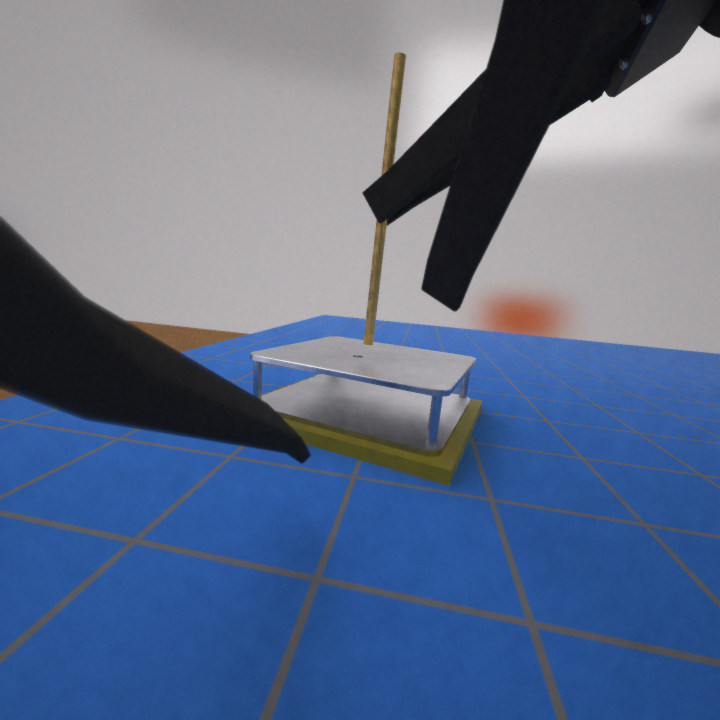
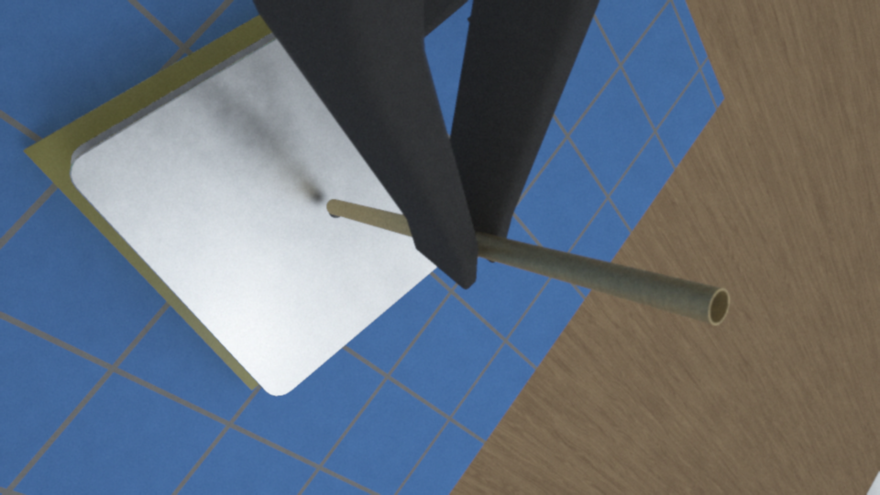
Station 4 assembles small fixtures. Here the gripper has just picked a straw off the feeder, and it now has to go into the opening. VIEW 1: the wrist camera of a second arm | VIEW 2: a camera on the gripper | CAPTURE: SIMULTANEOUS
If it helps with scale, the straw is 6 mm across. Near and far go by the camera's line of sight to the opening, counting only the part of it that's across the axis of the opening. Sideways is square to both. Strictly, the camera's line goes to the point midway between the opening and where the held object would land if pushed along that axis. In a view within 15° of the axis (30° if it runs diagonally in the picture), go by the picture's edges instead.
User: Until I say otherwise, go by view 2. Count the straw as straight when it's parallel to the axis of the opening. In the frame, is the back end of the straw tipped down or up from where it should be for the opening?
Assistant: up
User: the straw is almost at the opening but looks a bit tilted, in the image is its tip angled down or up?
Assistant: its tip is angled down.
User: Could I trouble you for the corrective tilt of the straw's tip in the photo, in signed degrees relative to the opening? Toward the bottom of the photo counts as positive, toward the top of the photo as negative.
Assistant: -4°
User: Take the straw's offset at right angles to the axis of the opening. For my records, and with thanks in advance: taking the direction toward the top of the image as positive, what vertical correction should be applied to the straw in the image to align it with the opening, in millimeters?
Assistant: -1 mm
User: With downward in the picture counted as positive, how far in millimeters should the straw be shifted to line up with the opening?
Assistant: +1 mm
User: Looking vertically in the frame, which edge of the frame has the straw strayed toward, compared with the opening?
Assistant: The top edge
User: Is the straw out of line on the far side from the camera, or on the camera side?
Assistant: On the camera side, 6 mm.
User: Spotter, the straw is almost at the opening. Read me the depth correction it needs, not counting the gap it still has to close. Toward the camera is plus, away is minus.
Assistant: -6 mm
